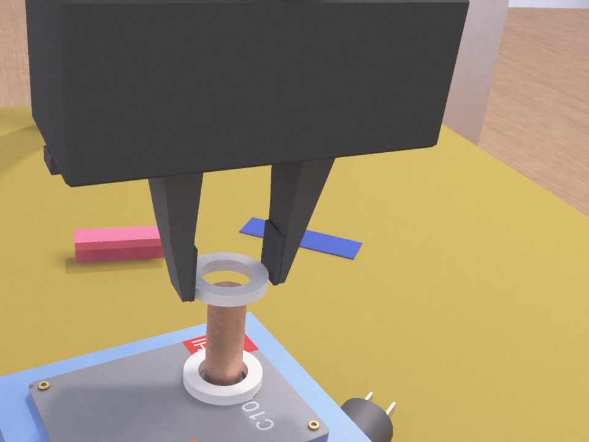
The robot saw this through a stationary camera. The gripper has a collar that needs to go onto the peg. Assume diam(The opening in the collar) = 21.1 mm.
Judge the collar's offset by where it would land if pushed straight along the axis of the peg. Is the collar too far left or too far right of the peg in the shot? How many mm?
Left, 1 mm
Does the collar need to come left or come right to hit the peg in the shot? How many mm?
Right, 1 mm
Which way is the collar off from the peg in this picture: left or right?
left
